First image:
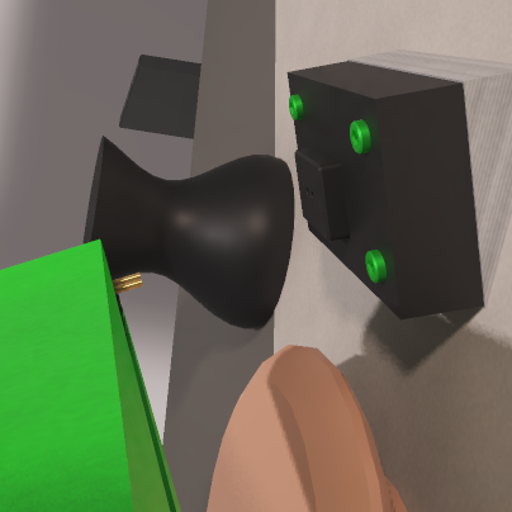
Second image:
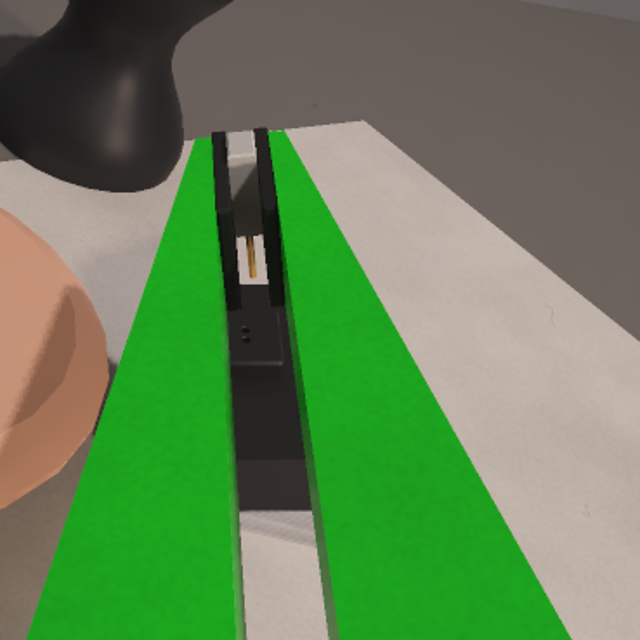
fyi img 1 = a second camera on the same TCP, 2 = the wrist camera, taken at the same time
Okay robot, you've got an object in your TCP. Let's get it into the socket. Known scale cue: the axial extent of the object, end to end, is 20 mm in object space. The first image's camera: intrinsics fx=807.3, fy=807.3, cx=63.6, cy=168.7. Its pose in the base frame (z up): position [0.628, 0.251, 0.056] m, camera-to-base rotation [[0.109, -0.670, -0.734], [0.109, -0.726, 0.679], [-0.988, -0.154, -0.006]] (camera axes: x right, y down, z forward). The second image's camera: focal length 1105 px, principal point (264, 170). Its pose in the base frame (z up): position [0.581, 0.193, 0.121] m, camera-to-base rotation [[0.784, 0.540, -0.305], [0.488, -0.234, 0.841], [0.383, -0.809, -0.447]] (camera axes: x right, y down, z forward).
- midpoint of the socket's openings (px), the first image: (309, 194)
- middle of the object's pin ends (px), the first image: (141, 279)
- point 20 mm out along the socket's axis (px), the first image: (182, 216)
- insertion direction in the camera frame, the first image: [0.98, -0.18, -0.06]
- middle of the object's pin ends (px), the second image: (252, 270)
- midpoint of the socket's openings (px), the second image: (245, 334)
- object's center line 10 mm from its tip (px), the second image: (246, 208)
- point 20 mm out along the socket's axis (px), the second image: (251, 232)
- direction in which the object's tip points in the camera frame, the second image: [0.07, 0.84, 0.53]
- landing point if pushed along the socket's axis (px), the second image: (243, 427)
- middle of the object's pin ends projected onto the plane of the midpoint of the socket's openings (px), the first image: (357, 241)
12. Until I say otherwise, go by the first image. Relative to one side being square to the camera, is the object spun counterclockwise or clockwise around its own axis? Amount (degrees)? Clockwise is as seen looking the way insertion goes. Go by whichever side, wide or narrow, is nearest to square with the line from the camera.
19° clockwise
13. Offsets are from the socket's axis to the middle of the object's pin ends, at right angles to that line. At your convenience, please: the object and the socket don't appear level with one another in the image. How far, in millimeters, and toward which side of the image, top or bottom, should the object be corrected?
Toward the top, 7.8 mm
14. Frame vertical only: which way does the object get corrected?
Toward the top
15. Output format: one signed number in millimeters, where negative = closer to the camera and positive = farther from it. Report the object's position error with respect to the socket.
-20.2
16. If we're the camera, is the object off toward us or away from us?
toward us
